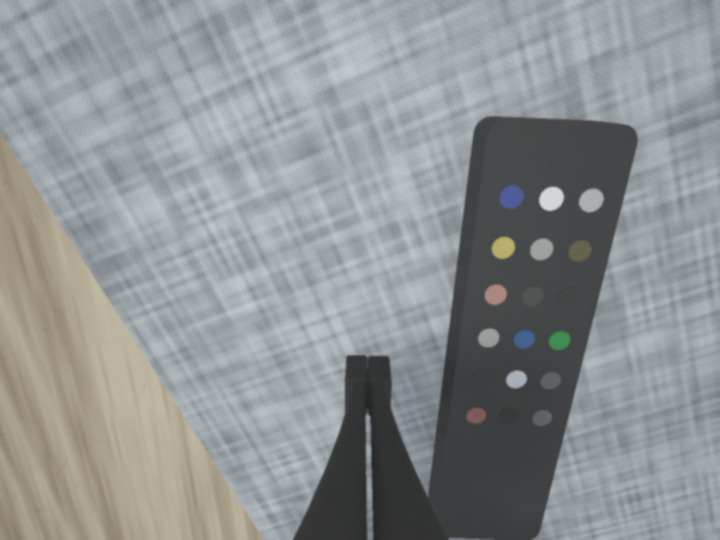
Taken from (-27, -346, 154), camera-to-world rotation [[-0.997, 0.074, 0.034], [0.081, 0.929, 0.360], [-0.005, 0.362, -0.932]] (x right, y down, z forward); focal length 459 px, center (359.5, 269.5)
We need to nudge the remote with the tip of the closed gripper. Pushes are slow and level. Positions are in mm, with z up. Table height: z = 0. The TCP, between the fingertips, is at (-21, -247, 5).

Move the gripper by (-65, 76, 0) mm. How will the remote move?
It slides, and turns counterclockwise by about 25° (seen from above).

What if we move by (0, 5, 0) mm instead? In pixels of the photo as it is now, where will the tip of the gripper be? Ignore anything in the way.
(368, 382)

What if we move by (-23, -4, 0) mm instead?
(426, 358)
